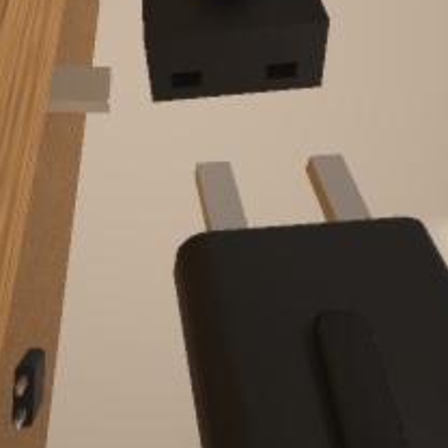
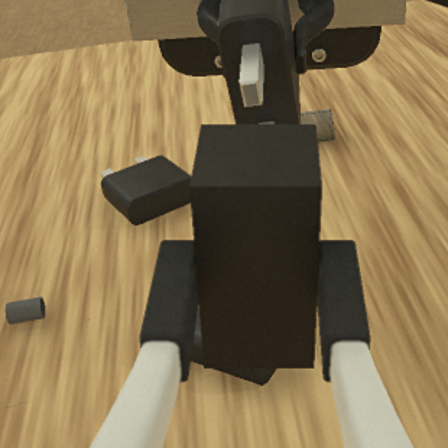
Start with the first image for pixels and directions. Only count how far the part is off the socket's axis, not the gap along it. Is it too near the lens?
Yes
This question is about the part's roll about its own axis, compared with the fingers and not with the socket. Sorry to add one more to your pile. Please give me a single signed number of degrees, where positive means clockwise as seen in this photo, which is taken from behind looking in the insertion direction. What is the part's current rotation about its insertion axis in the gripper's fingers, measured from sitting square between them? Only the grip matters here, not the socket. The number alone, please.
5.1
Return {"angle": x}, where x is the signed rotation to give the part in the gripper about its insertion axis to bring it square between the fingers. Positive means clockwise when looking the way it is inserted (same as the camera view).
{"angle": -5.1}
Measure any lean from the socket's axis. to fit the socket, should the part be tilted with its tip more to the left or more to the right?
right
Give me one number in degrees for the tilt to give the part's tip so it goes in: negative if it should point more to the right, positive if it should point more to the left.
-5.2°
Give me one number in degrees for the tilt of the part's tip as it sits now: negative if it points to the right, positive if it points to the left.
+5.2°
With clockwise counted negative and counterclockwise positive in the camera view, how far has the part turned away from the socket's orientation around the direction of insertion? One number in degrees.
-8.8°
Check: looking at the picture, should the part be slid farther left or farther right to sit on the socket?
Farther left
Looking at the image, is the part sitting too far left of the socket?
No
